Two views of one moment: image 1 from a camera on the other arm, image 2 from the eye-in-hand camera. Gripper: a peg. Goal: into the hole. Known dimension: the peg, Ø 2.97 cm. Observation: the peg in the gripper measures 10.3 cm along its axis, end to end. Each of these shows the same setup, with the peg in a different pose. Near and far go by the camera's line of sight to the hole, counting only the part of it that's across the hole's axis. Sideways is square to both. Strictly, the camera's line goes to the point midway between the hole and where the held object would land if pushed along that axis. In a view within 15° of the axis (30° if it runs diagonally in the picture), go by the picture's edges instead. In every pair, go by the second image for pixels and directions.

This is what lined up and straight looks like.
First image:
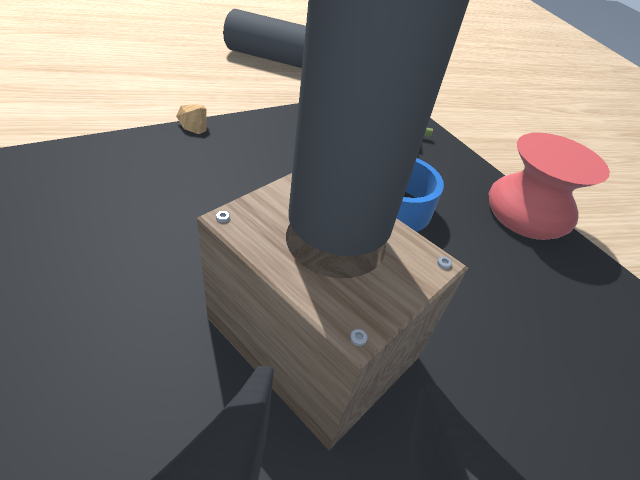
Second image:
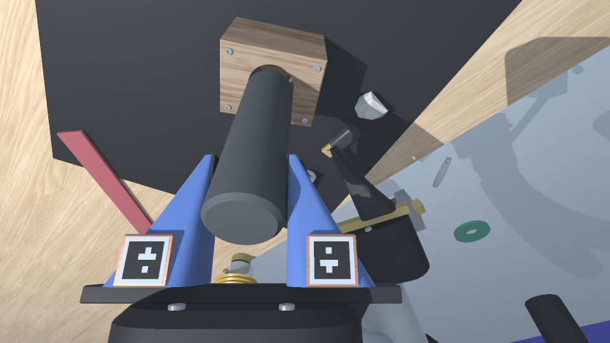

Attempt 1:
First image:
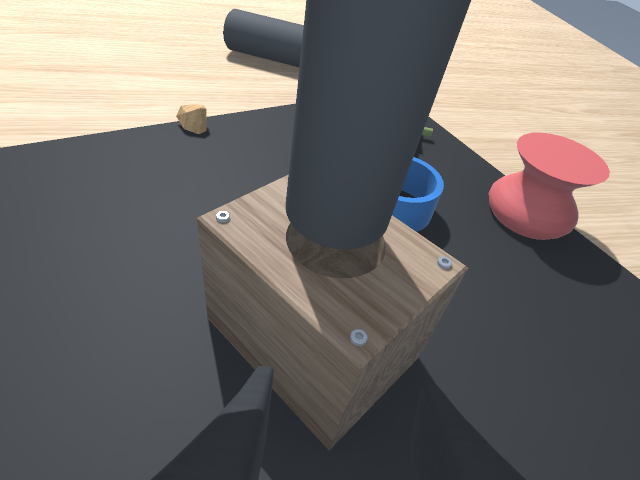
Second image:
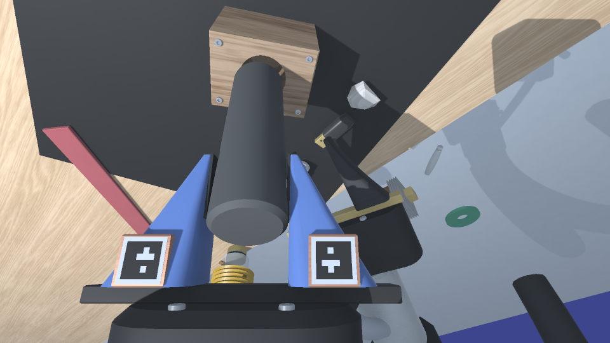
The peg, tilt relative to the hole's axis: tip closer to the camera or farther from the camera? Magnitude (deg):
2° closer

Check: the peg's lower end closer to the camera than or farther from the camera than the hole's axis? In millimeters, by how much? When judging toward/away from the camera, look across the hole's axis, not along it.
0.4 mm closer

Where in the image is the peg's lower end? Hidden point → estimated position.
(258, 83)

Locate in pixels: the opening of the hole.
(262, 78)

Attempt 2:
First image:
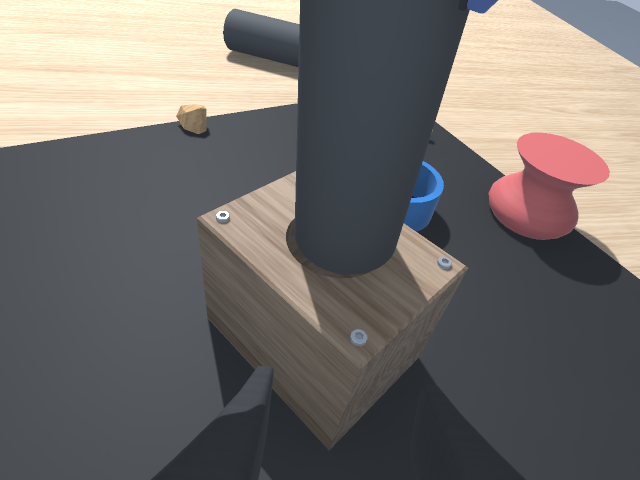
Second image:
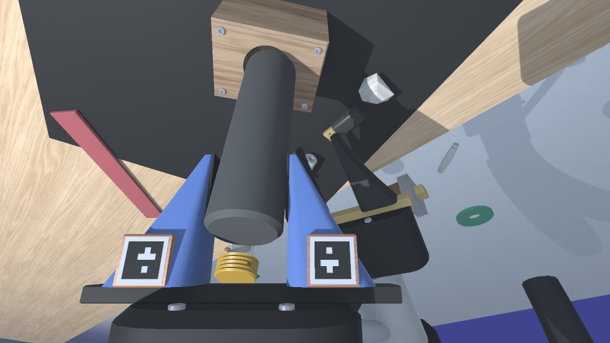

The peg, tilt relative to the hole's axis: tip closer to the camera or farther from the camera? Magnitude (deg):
6° closer

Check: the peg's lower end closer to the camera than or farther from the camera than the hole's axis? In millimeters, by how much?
1.2 mm closer

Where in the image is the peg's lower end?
(271, 71)

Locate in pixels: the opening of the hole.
(267, 69)

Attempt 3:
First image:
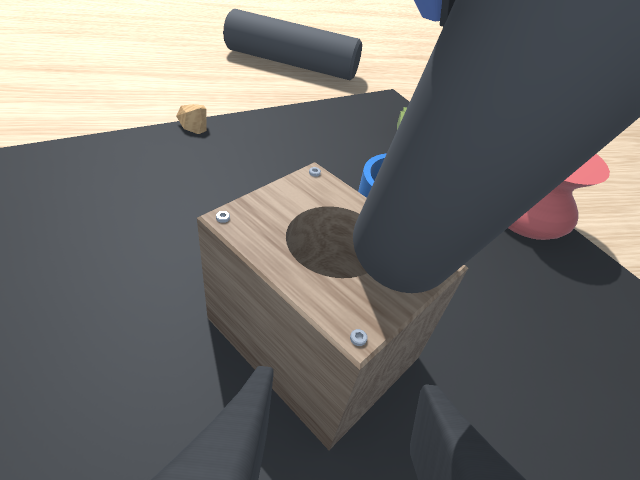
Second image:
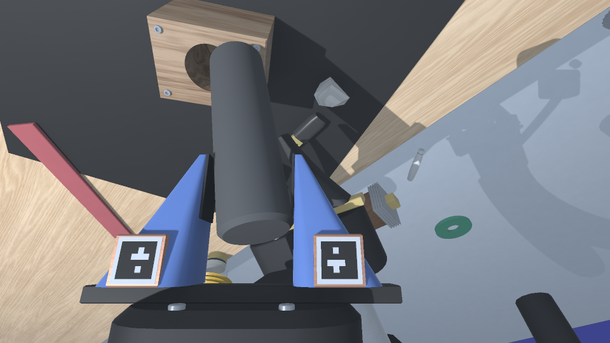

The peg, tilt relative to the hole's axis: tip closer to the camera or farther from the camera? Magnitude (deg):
6° closer

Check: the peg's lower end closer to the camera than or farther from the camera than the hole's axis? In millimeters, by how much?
15.7 mm closer

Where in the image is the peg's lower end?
(236, 62)

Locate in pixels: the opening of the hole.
(210, 69)

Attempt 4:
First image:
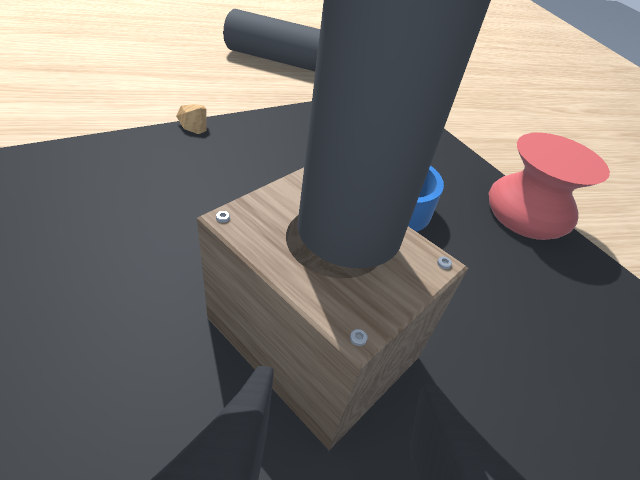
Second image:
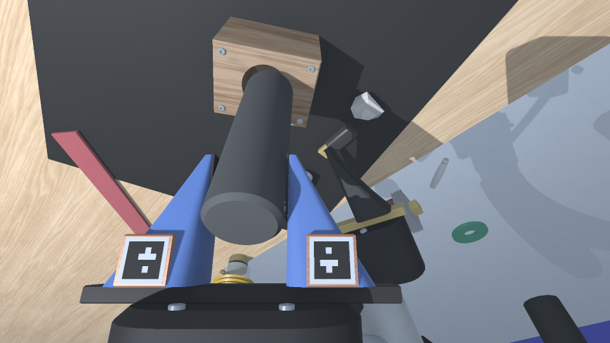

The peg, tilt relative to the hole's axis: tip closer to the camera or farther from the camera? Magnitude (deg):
0°

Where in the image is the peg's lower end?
(269, 91)

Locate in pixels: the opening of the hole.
(264, 87)

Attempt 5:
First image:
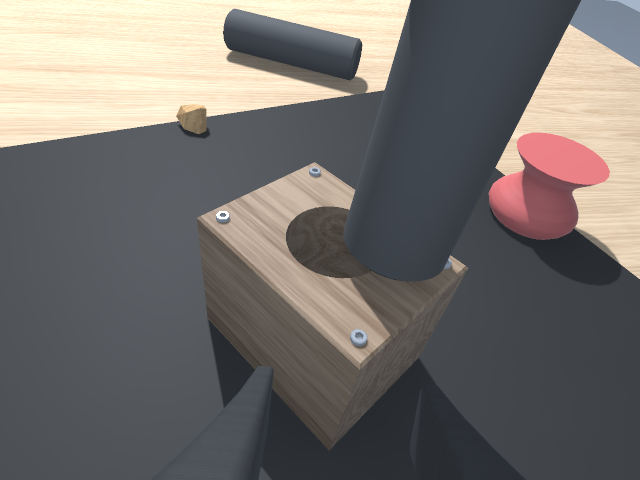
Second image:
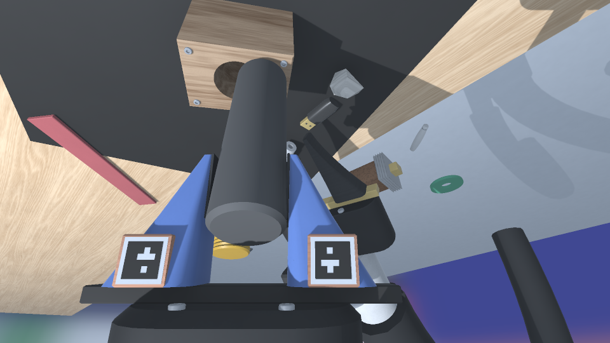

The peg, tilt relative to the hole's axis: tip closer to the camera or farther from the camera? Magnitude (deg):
7° farther

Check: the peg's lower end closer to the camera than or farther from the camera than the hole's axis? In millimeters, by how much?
7.7 mm closer

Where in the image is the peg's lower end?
(262, 80)

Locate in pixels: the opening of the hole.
(238, 82)
